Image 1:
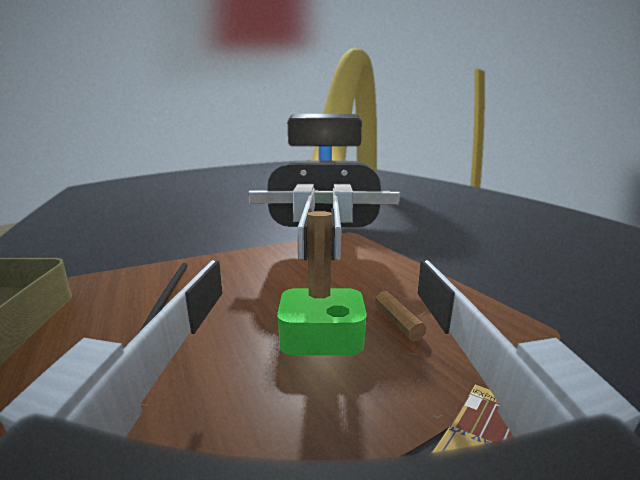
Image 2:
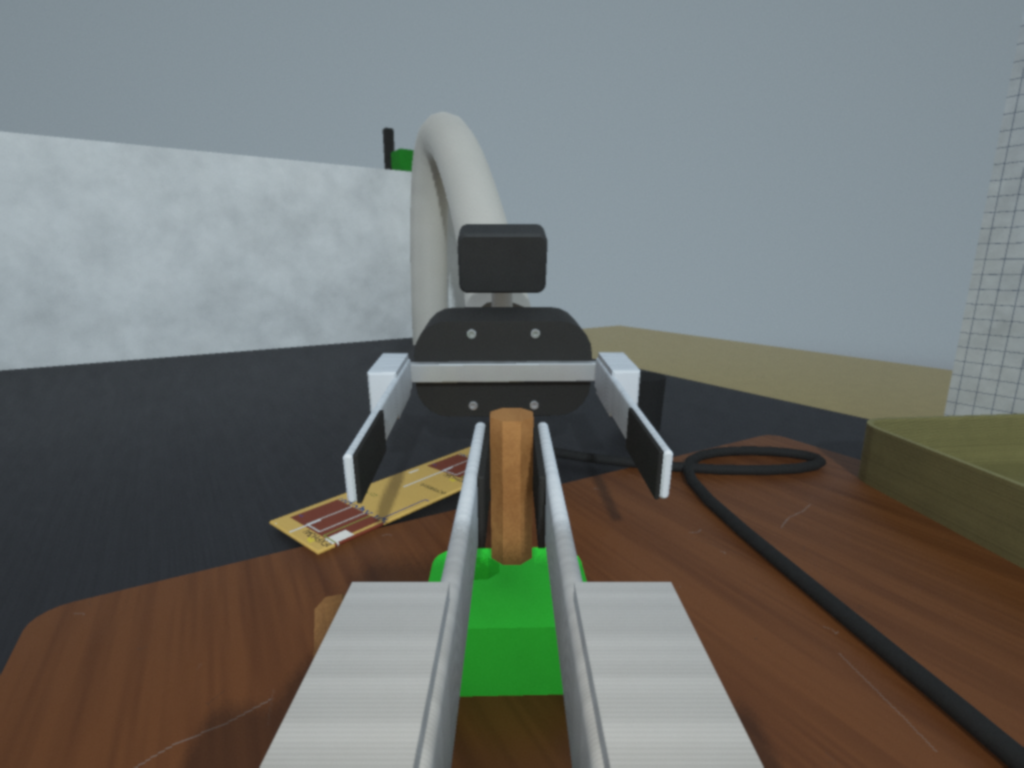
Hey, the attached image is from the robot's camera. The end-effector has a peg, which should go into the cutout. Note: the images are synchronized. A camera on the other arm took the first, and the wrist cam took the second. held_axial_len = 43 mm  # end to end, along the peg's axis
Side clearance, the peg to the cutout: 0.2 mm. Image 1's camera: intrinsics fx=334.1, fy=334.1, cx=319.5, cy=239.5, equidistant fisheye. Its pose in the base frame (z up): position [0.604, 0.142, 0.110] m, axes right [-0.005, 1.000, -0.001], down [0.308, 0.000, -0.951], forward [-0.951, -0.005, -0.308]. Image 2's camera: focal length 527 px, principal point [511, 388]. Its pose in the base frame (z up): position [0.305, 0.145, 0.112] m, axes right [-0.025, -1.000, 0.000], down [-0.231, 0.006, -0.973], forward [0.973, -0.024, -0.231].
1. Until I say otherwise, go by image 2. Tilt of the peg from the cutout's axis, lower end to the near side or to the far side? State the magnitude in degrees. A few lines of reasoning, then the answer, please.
Lower end at [511, 553]
30 mm back along its center line: [511, 459]
If it were straight, that would be at [511, 457]
The difference has a component of 1.4 px to the near side
At about 1.29 px/mm, that's 1.4 / 1.29 = 1.1 mm
Its tail end leans asin(1.1 / 30) = 2° that way, so its lower end points to the far side
So: 2 deg to the far side
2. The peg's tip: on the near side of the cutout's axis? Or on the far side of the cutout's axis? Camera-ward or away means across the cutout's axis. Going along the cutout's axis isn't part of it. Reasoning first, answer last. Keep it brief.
Image 2: lower end at [511, 553], cutout at [479, 568]
Image 1: lower end at [319, 293], cutout at [338, 311]
Let g be the gap along the axis, d the offset away from image 2's camera, and s the offset to the right in image 2
s ≈ 9.7 mm
In image 2 it looks 3.8 mm out along the axis: 0.85 g + 0.53 d - 0.02 s = 3.8
In image 1 it looks 9.1 mm out along the axis: 0.86 g - 0.5 d - 0.03 s = 9.1
Solving: g = 7.9 mm, d = -5.2 mm
So: near side
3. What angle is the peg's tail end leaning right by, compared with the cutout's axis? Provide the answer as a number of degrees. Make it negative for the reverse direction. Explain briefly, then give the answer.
Lower end at [511, 553]
30 mm back along its center line: [511, 459]
If it were straight, that would be at [511, 457]
The difference has a component of 0.3 px left
At about 3.55 px/mm, that's 0.3 / 3.55 = 0.1 mm
Its tail end leans asin(0.1 / 30) = 0° that way
So: 0
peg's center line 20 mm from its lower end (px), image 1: [319, 258]
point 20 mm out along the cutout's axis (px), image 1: [338, 276]
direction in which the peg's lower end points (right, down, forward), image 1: [0.00, 0.96, 0.27]
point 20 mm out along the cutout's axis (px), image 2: [478, 508]
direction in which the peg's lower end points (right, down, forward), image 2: [0.00, 0.96, 0.27]
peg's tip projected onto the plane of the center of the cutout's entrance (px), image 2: [511, 577]
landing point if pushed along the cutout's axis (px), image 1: [319, 306]
